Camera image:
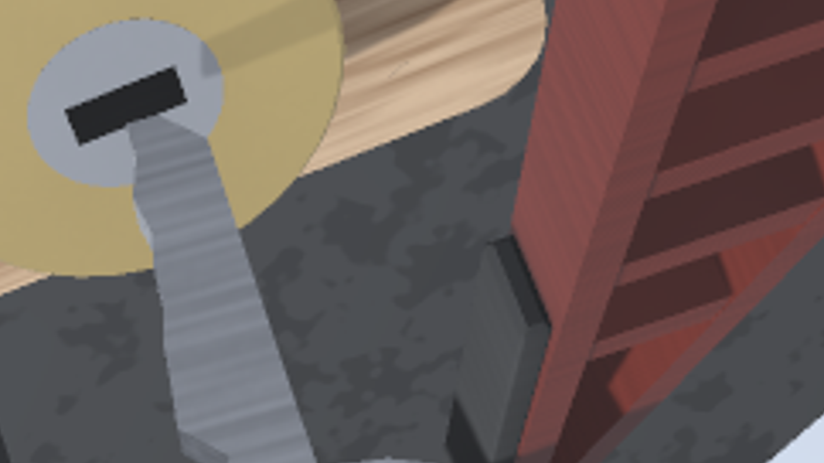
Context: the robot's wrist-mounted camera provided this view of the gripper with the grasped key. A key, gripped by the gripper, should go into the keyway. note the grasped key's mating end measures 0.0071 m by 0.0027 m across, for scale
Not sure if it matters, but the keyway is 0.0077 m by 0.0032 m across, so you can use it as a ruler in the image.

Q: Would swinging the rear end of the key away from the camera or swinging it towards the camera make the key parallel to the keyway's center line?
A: Towards
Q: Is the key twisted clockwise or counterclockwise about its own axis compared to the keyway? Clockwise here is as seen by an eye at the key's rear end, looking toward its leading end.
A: Clockwise
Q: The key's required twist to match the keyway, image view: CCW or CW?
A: CCW
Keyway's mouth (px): (126, 105)
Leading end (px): (145, 134)
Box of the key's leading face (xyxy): [125, 114, 164, 153]
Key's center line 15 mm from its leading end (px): (202, 314)
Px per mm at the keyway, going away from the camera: 12.2
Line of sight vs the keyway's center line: 41.2 degrees
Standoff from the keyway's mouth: 3.6 mm
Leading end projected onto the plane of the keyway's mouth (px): (132, 97)
